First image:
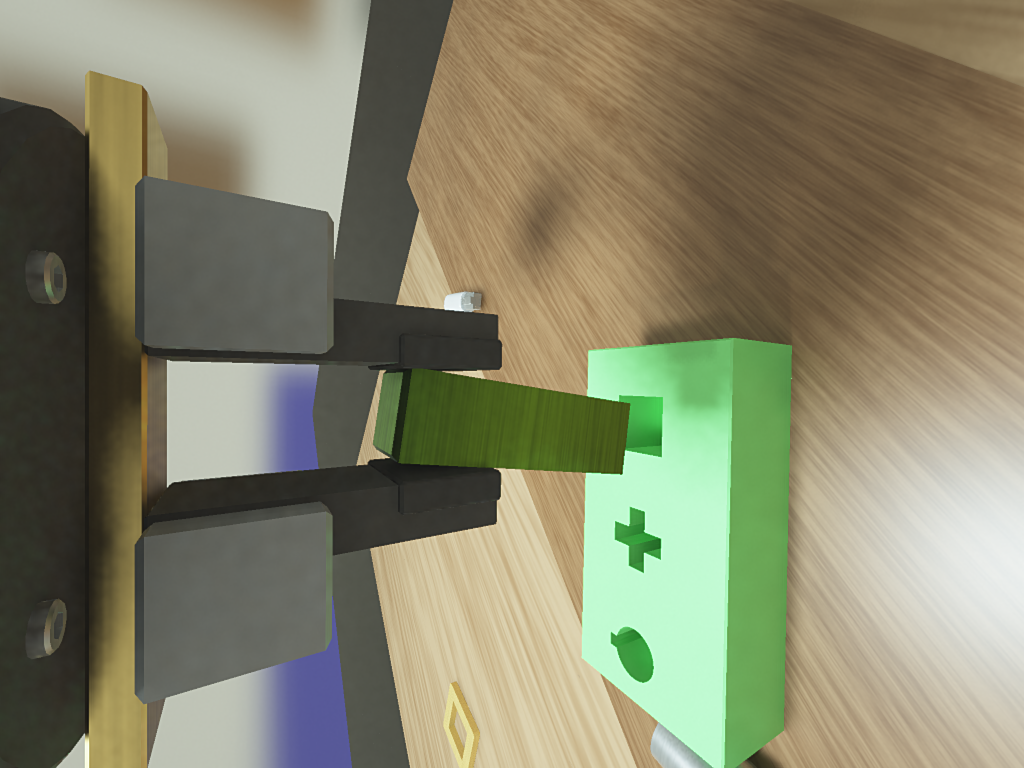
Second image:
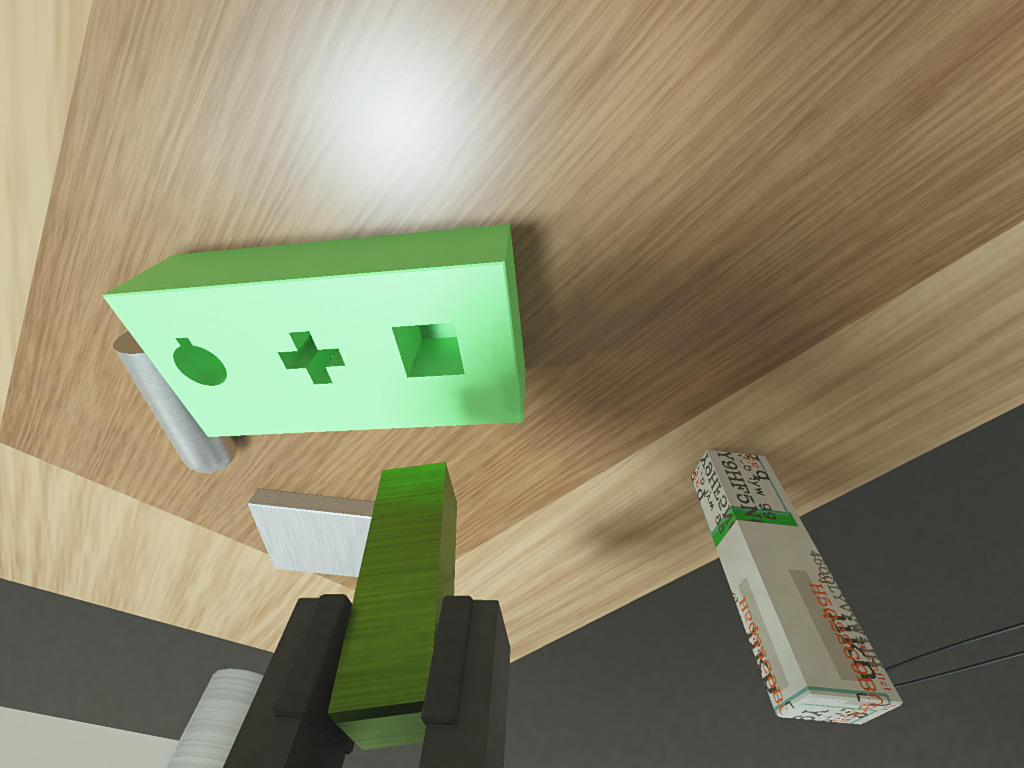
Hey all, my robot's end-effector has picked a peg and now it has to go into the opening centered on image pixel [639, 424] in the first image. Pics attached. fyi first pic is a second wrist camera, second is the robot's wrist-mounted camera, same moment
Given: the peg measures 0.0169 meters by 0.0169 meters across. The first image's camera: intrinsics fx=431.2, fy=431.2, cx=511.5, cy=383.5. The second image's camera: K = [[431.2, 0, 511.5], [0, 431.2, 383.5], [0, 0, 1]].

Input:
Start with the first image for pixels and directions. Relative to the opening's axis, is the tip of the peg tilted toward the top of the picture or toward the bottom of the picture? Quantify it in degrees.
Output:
Down, 7°
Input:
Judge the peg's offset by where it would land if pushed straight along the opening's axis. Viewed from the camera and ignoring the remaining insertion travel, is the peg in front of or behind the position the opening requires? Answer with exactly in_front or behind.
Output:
in_front
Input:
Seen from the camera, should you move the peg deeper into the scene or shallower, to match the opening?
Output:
Deeper
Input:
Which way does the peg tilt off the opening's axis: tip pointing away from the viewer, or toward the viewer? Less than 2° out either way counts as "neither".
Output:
neither
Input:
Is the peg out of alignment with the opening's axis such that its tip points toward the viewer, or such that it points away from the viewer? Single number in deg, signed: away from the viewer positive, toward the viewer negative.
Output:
0
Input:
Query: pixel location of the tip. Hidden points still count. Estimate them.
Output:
(605, 435)
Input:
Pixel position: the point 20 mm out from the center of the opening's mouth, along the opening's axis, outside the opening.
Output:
(594, 426)
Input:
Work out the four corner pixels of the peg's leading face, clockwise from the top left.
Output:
(590, 405), (629, 408), (623, 469), (583, 459)
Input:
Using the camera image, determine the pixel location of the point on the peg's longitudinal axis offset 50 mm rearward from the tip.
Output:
(414, 413)
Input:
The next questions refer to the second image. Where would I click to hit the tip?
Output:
(421, 483)
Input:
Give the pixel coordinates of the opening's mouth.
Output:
(429, 351)
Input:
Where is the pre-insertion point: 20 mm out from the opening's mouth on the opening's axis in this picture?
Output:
(415, 392)
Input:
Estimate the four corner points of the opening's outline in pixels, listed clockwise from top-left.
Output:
(391, 326), (453, 322), (464, 374), (407, 377)
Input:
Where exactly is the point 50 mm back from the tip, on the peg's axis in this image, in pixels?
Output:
(396, 695)
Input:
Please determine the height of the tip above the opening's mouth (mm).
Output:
34.9 mm
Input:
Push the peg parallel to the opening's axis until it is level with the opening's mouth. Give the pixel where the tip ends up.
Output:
(443, 401)
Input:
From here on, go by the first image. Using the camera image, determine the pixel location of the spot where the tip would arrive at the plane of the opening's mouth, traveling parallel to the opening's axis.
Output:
(693, 430)
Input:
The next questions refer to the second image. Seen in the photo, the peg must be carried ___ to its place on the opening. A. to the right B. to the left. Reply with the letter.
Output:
B
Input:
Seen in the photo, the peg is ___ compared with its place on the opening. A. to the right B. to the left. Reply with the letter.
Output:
A
